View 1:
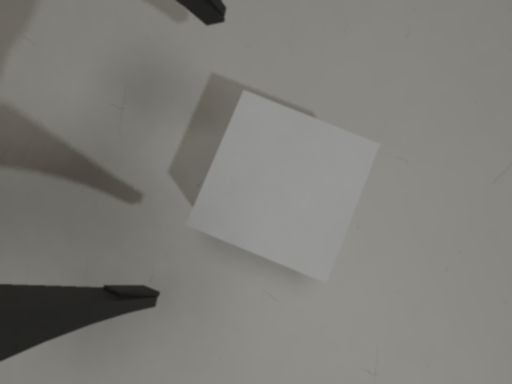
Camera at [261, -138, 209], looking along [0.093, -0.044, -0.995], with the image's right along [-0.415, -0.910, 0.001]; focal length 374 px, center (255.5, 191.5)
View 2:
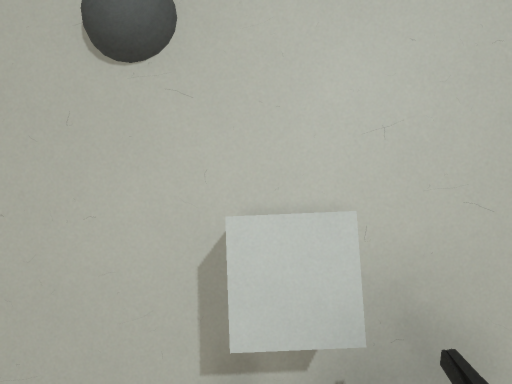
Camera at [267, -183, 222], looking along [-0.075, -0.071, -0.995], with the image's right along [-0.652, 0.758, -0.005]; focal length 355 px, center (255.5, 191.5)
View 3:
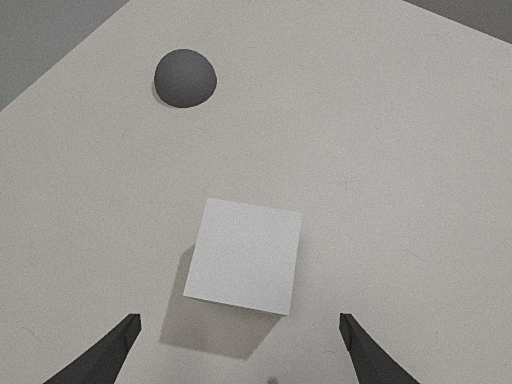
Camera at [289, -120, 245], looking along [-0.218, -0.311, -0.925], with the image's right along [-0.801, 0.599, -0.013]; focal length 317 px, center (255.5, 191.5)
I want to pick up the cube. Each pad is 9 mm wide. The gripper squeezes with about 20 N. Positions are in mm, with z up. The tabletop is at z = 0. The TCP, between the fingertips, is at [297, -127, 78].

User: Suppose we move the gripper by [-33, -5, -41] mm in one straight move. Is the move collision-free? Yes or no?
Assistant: No

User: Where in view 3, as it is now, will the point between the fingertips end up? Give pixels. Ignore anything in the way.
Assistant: [281, 280]

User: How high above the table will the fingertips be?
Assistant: 37 mm

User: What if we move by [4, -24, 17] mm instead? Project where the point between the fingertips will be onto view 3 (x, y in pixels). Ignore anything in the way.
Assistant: [199, 281]

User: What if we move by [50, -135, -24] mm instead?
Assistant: [60, 192]
